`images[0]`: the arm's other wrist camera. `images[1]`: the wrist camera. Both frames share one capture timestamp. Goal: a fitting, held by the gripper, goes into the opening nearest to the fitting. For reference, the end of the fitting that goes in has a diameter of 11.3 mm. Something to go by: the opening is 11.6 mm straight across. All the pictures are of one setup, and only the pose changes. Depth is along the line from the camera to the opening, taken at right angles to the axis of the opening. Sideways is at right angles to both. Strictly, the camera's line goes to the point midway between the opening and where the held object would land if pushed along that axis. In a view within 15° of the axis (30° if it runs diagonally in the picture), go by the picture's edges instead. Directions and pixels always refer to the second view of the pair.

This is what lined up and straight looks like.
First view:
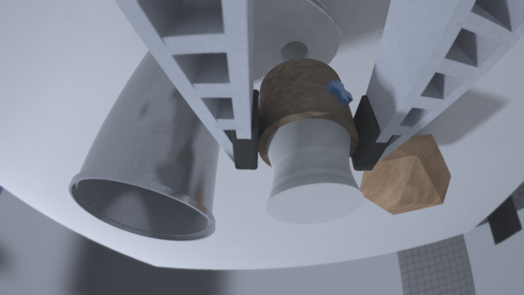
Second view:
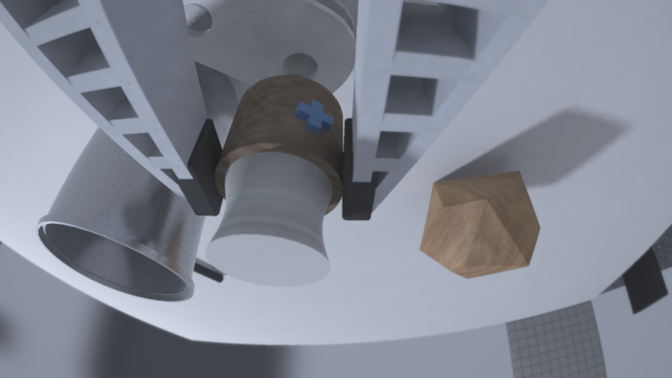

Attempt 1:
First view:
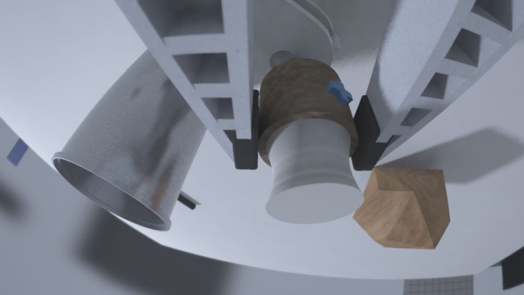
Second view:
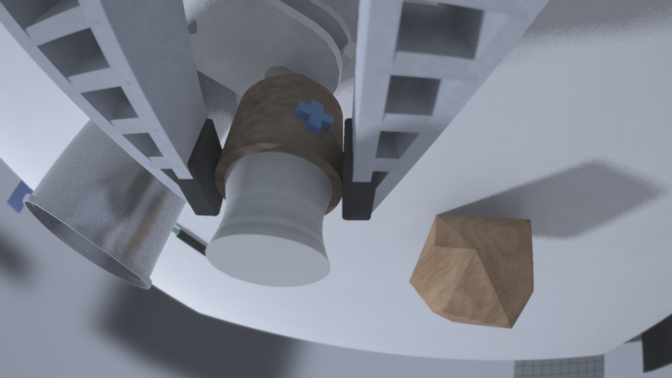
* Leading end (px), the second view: (295,88)
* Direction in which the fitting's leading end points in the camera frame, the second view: [0.01, -0.80, 0.61]

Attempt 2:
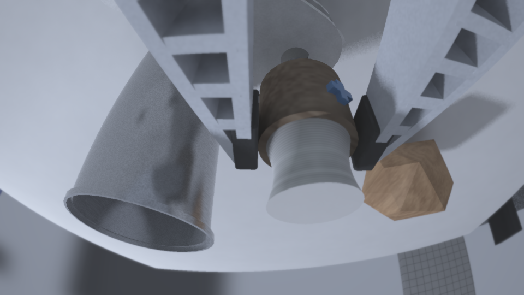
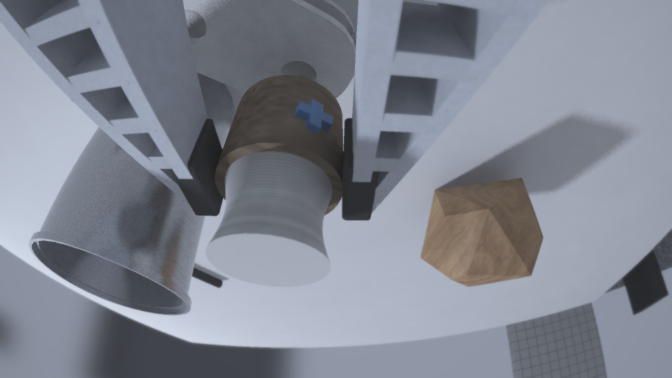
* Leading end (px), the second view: (295,89)
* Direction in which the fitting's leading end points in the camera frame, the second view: [0.00, -0.79, 0.61]

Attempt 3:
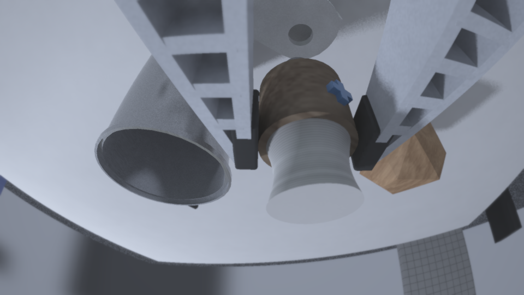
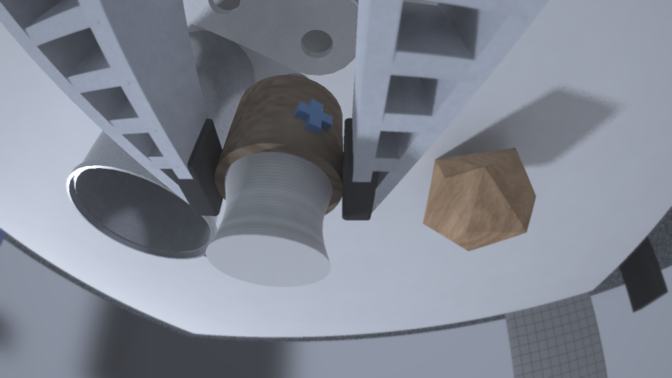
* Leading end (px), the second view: (295,88)
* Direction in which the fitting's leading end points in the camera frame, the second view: [0.00, -0.80, 0.60]

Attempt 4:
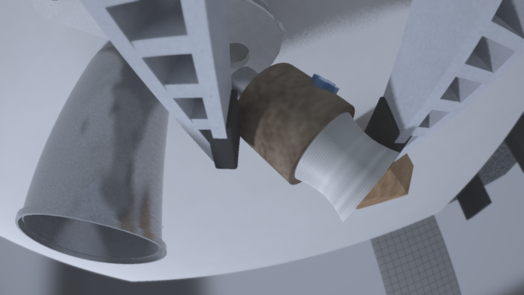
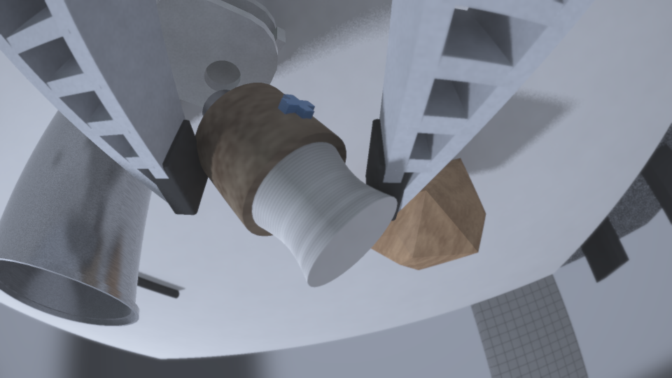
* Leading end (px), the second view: (220,107)
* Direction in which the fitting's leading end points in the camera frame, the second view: [-0.67, -0.62, 0.42]
